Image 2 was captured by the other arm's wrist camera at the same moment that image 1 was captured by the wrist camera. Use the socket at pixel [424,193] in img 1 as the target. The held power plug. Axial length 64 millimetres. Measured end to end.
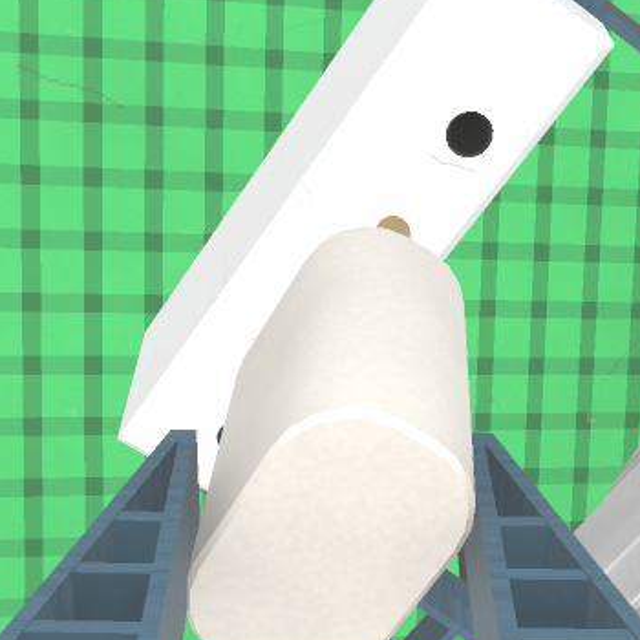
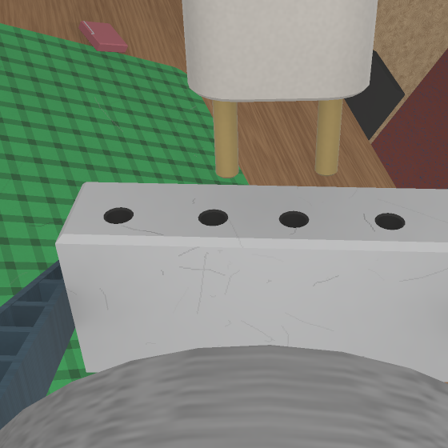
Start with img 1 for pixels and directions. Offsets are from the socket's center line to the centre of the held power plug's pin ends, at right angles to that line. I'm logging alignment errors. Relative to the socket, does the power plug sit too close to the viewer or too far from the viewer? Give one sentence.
It sits too far from the viewer.
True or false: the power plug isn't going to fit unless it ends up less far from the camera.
True
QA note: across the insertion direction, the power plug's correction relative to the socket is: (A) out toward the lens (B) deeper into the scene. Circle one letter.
A
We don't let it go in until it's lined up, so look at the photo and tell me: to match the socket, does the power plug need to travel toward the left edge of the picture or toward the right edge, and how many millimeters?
Toward the right edge, 10.0 mm
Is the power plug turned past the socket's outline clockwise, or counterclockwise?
counterclockwise
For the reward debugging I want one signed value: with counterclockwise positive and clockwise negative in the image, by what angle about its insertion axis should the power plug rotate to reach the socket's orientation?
-4°
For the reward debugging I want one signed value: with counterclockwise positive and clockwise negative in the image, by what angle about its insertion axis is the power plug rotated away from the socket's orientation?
4°
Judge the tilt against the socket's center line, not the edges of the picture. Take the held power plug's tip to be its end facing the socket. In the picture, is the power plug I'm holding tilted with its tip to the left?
No
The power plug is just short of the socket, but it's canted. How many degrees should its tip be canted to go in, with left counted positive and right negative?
+3°
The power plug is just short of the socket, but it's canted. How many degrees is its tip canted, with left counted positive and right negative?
-3°
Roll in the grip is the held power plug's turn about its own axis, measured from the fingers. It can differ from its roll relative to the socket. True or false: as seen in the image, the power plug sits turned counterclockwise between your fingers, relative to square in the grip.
False
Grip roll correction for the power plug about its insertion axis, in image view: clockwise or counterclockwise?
counterclockwise
